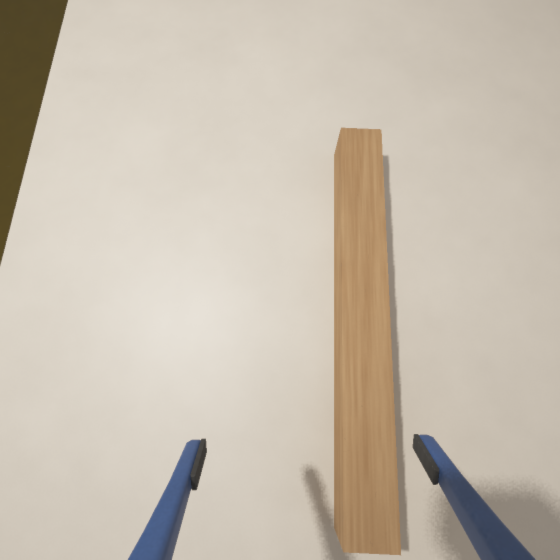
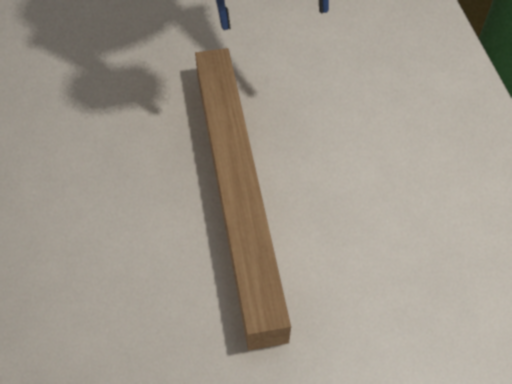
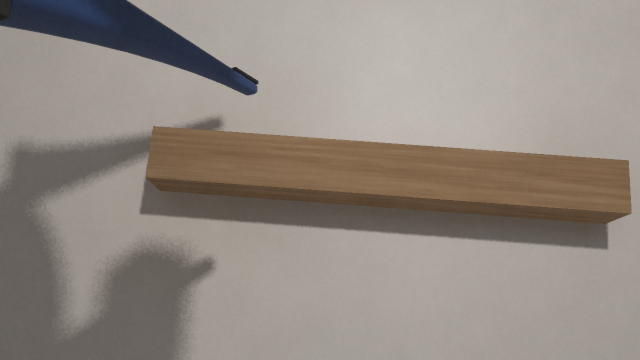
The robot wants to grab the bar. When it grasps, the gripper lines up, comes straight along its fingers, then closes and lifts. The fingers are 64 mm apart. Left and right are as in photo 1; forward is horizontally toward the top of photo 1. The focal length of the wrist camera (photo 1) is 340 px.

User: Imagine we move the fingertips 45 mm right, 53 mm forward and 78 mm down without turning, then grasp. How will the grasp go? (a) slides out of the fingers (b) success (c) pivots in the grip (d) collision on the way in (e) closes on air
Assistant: e
